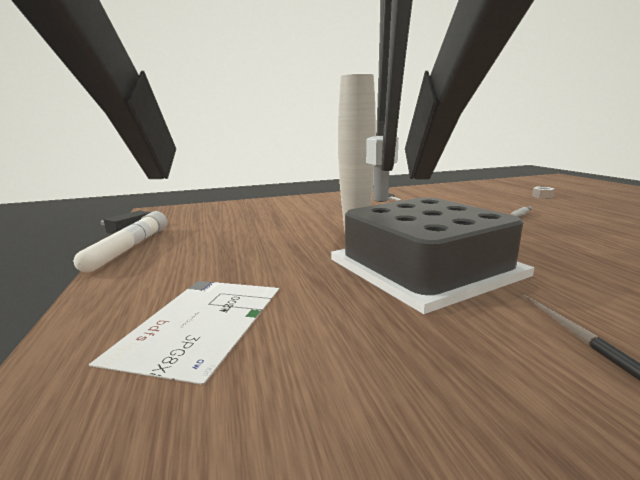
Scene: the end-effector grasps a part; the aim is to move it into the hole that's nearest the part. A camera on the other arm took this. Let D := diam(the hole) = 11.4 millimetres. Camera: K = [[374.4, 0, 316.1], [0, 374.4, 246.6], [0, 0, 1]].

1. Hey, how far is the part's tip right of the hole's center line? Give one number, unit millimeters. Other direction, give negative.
0.0

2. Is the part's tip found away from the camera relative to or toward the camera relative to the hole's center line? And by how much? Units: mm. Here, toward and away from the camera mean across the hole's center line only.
Hard to tell from this view: somewhere between 8.0 mm toward and 4.0 mm away. I'd look again from closer, or from another side.
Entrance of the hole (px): (380, 210)
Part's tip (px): (380, 200)
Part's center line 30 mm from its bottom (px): (382, 153)
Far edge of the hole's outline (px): (380, 208)
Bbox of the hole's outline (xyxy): [371, 208, 389, 212]
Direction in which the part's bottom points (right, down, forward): [0.04, 0.92, 0.39]
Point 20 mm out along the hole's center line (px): (381, 180)
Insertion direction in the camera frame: [0.03, 0.94, 0.33]
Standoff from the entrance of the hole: 7.1 mm
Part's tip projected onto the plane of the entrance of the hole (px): (380, 210)
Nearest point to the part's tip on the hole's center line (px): (380, 199)
